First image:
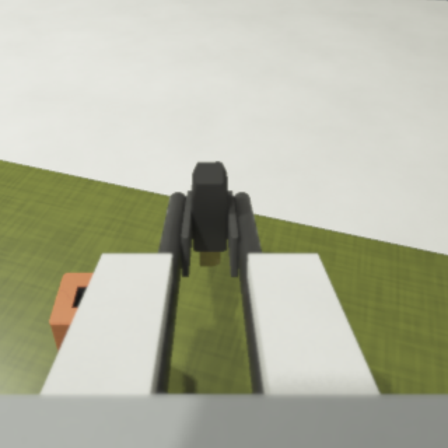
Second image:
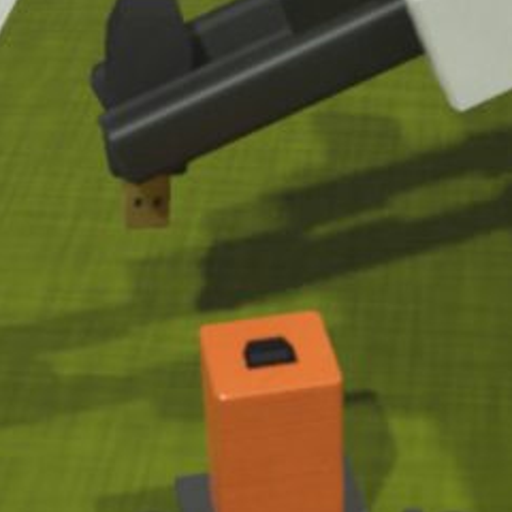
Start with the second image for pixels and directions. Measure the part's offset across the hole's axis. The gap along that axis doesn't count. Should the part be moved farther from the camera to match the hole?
No
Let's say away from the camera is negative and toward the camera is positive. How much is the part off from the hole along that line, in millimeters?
-39.7 mm
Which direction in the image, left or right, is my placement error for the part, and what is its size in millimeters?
Left, 19.7 mm
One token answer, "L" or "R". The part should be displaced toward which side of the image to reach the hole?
R
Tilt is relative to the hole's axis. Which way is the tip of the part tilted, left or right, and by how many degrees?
Left, 5 degrees
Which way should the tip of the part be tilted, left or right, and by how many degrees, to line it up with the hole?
Right, 5 degrees
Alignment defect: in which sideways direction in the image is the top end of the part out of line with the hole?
Right
